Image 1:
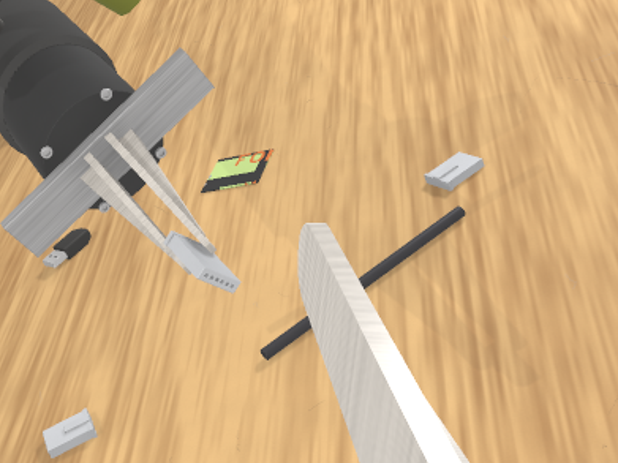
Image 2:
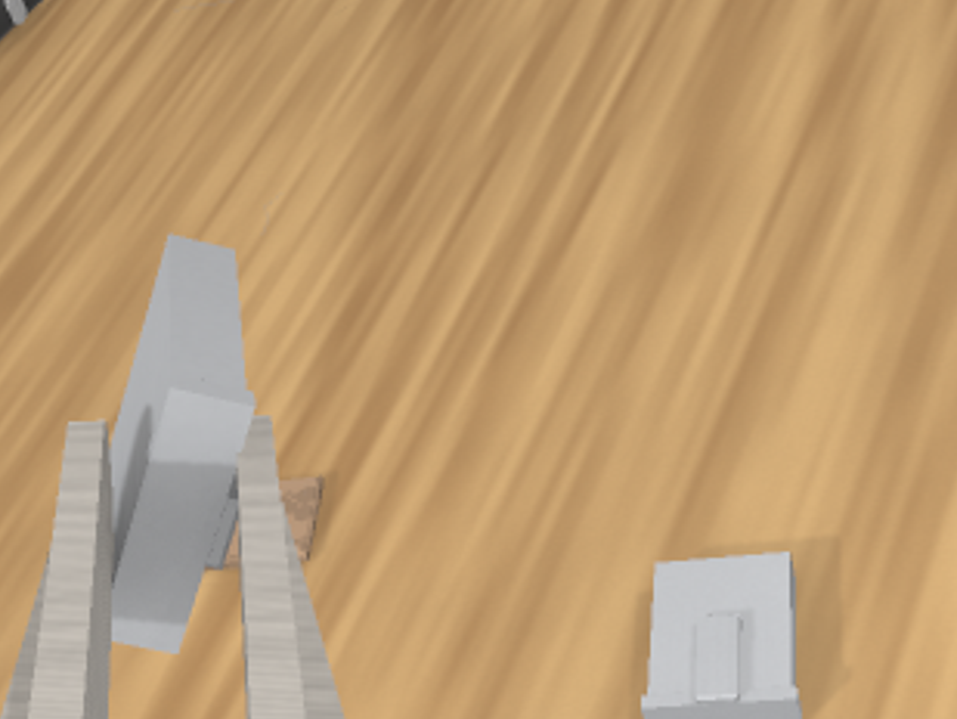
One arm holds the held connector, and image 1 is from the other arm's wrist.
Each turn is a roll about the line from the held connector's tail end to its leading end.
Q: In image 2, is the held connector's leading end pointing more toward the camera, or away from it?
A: away
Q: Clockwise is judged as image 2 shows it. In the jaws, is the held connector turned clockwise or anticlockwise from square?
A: clockwise
